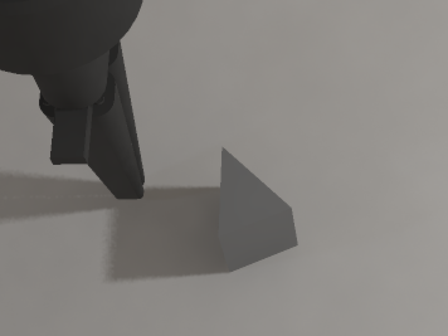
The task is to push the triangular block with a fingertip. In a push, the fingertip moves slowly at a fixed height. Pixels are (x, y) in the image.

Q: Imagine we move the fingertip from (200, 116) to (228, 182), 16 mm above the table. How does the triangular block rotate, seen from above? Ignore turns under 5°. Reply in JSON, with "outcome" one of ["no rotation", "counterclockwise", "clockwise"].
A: {"outcome": "no rotation"}
